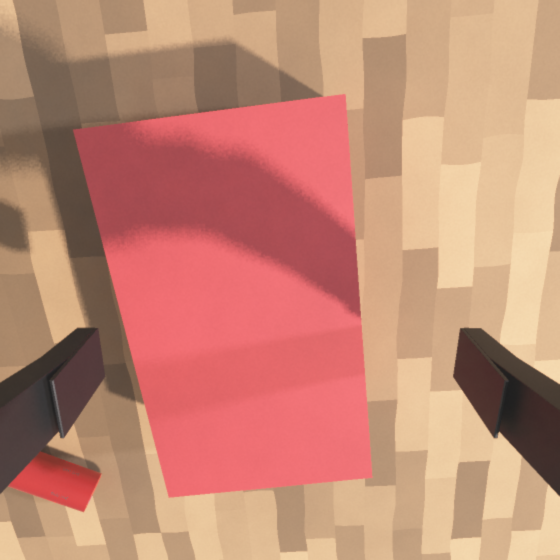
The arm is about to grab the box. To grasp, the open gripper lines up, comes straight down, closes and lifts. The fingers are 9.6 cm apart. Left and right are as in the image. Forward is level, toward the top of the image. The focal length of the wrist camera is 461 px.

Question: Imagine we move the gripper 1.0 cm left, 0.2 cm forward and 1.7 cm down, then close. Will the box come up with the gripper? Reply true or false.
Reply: true

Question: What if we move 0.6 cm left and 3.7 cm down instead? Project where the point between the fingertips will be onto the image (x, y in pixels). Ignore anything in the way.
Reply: (260, 300)
